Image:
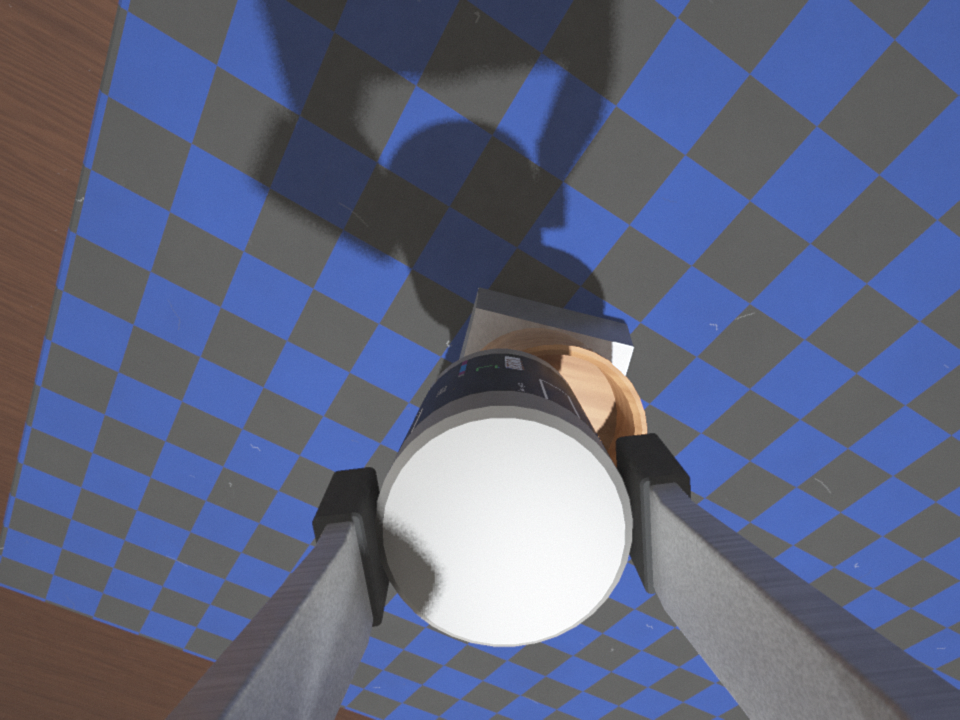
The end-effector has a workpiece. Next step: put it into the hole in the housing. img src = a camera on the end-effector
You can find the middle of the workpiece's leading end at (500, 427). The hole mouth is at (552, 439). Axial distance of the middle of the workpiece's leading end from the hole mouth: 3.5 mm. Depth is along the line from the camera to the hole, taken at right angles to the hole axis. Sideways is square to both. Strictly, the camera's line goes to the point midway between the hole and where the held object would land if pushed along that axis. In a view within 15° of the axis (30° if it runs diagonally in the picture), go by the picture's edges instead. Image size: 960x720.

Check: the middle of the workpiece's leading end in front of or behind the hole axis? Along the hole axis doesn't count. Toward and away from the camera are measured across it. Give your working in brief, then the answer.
Leading end at (500, 427), hole at (552, 439)
Gap along the axis ≈ 3.5 mm
Pushed straight in, it lands at (499, 424)
Its miss has a component of 33.5 px toward the viewer
Scale that way ≈ 2.8 px/mm
Offset = 33.5 / 2.8 = 12.0 mm
So: in front

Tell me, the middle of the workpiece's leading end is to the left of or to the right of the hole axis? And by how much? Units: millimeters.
left, 14.9 mm

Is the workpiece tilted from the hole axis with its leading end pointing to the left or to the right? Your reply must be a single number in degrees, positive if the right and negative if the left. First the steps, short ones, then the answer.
Leading end at (500, 427)
50 mm back along its center line: (501, 483)
If it were straight, that would be at (515, 482)
The difference has a component of 12.6 px to the left
At about 3.93 px/mm, that's 12.6 / 3.93 = 3.2 mm
Its tail end leans asin(3.2 / 50) = 4° that way, so its leading end points to the right
So: 4

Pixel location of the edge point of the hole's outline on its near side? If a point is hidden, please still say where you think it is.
(521, 361)

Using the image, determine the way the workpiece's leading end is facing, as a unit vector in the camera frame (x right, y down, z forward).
[0.03, -0.17, 0.98]
